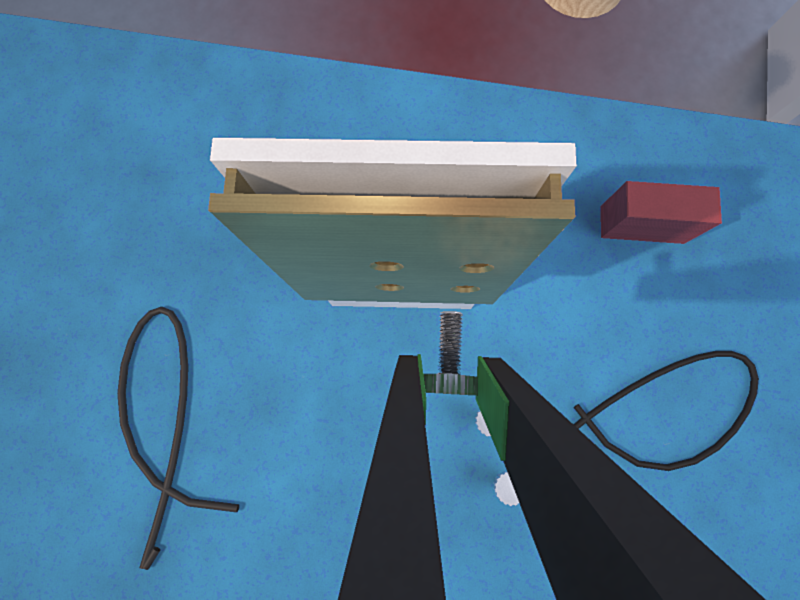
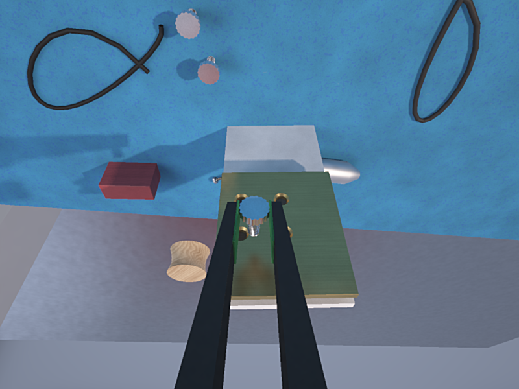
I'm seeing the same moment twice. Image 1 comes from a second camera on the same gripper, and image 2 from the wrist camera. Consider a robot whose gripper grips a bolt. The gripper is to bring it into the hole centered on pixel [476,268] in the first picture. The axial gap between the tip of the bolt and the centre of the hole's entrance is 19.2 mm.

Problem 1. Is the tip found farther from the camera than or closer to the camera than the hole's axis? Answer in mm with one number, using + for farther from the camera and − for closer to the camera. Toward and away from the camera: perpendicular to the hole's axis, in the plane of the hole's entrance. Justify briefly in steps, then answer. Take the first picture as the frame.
The first picture: tip at (451, 313), hole at (476, 268)
The second picture: tip at (253, 231), hole at (240, 233)
Let g be the gap along the axis, d the offset away from the first picture's camera, and s the offset to the right in the first picture
s ≈ -8.8 mm
In the first picture it looks 15.0 mm out along the axis: 0.96 g + 0.28 d + 0.01 s = 15.0
In the second picture it looks 0.3 mm out along the axis: 0.55 g + 0.84 d - 0.02 s = 0.3
Solving: g = 19.4 mm, d = -12.5 mm
So: -12.5
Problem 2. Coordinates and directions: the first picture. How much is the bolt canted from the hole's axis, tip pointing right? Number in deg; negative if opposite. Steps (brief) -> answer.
Tip at (451, 313)
20 mm back along its center line: (449, 372)
If it were straight, that would be at (451, 372)
The difference has a component of 2.0 px left
At about 3.05 px/mm, that's 2.0 / 3.05 = 0.7 mm
Its rear end leans asin(0.7 / 20) = 2° that way, so its tip points right
So: 2
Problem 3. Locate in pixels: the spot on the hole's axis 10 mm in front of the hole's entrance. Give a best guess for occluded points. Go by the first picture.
(476, 294)
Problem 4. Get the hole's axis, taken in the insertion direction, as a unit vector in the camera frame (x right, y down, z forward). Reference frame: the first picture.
[0.03, -0.98, 0.20]
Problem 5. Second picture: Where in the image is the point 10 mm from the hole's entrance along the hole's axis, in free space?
(239, 226)
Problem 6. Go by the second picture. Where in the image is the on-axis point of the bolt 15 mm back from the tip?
(254, 218)
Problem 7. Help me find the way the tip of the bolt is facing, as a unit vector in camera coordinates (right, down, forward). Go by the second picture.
[-0.03, 0.65, 0.76]
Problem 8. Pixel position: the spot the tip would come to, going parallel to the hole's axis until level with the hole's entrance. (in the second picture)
(254, 246)
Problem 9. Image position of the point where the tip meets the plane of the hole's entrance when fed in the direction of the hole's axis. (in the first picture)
(451, 258)
